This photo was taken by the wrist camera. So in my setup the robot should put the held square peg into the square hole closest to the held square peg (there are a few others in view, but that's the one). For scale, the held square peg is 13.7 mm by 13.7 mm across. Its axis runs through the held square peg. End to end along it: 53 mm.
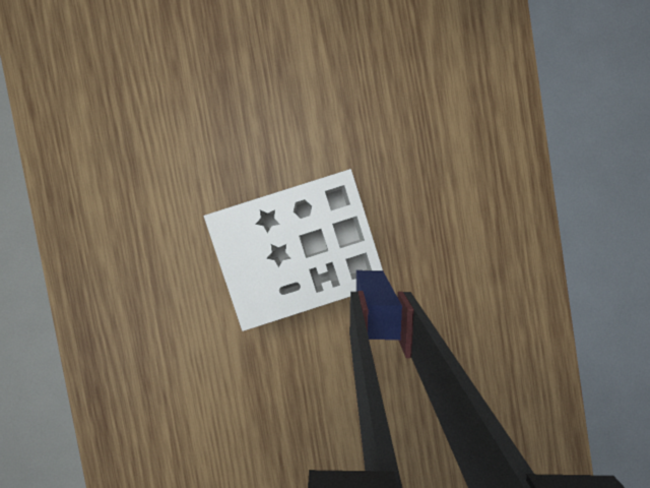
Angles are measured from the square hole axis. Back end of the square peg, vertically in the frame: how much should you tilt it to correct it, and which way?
8°, up
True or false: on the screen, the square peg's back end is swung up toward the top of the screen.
False
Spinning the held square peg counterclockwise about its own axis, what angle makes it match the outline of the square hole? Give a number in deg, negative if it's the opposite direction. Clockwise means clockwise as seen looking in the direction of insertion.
18
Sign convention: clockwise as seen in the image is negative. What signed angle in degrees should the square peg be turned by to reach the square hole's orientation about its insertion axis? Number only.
18
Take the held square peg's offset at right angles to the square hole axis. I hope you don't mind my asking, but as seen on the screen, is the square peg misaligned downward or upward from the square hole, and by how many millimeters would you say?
Downward, 4.5 mm
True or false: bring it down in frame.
False
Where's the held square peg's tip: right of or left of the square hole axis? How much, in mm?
left, 0.2 mm
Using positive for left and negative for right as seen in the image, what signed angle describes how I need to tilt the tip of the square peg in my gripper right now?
3°
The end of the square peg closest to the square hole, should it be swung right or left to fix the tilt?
It should be swung left.
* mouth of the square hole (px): (359,266)
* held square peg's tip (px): (369,283)
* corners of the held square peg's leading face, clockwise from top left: (356,270), (383,270), (382,296), (355,295)
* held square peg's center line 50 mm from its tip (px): (382,319)
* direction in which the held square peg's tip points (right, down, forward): [0.02, -0.18, 0.98]
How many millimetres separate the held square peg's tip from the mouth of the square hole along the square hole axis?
Unclear from nearly end-on: about 41 to 66 mm. A look from the side would settle it.
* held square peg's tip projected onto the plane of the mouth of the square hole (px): (358,273)
